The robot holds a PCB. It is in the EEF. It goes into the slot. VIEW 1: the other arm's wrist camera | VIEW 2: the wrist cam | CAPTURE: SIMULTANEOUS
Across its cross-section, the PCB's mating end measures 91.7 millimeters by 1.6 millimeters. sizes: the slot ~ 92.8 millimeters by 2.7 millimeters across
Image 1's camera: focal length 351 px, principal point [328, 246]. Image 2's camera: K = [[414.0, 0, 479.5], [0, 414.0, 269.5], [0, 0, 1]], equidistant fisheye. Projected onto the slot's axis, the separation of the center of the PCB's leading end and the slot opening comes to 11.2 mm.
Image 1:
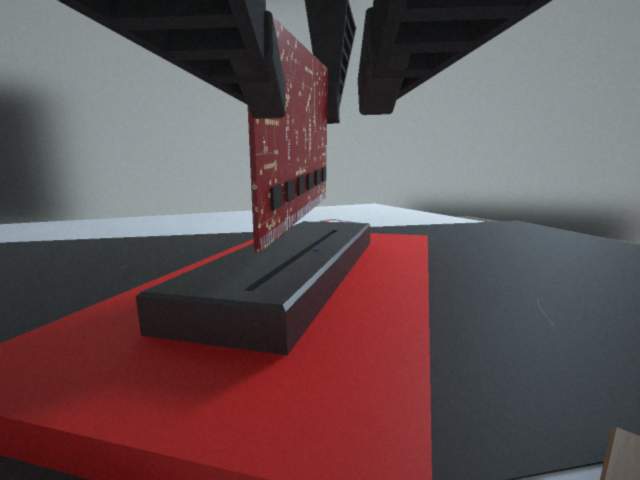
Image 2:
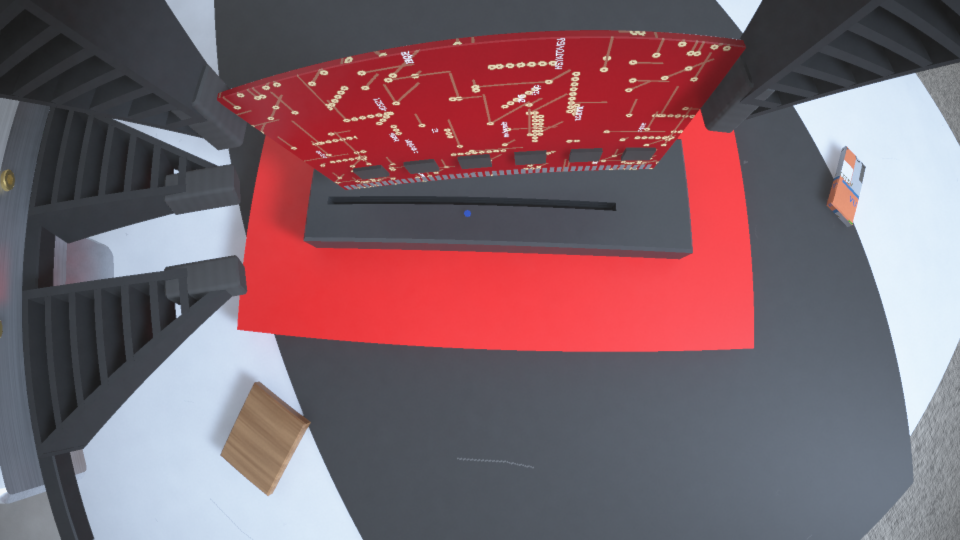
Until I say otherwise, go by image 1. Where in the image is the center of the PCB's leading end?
[300, 217]

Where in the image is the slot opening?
[306, 250]

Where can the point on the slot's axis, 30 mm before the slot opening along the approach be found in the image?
[304, 168]

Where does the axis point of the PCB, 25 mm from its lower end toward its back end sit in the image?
[300, 152]

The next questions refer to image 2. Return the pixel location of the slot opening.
[468, 200]

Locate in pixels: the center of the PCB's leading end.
[495, 173]

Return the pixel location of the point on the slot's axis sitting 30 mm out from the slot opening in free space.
[459, 160]

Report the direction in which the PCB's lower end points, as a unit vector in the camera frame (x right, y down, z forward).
[0.12, 0.11, 0.99]

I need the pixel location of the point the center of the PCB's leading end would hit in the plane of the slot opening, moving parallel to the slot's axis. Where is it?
[495, 186]

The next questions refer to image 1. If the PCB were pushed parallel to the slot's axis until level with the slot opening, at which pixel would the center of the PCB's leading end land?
[301, 245]

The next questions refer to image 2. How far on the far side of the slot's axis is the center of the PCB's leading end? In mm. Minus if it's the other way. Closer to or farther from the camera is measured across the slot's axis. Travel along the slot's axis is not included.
4

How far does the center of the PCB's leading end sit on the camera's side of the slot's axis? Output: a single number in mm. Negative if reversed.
-4

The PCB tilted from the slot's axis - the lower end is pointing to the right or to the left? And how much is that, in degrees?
5° right

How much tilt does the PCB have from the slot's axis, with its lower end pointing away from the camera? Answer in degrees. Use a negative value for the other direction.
3

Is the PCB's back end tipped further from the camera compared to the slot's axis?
no

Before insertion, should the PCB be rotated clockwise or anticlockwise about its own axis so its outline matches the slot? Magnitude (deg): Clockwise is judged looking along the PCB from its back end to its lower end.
4° clockwise
